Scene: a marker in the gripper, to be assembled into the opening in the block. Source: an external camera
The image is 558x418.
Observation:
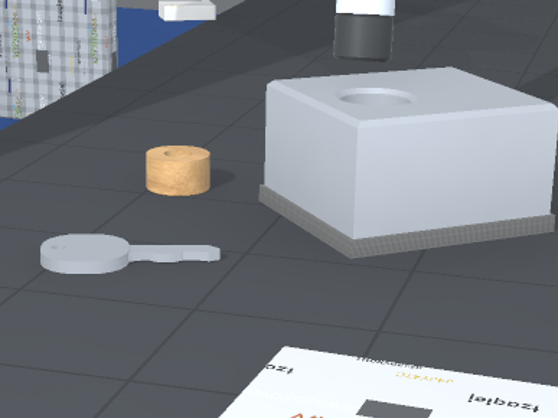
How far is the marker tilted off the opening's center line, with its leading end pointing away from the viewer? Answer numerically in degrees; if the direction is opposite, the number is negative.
-10.2

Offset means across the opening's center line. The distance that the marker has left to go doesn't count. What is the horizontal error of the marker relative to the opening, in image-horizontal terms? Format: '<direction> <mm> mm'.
left 4.7 mm

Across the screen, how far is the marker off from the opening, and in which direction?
4.7 mm to the left

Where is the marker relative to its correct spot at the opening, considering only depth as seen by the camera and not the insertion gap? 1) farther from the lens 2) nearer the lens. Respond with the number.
1

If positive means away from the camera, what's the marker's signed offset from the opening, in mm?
+39.7 mm
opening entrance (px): (375, 96)
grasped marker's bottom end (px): (362, 60)
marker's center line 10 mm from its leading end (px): (364, 28)
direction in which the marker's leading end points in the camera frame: [-0.05, 0.98, 0.20]
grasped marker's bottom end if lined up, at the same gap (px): (376, 87)
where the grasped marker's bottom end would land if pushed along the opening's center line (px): (361, 69)
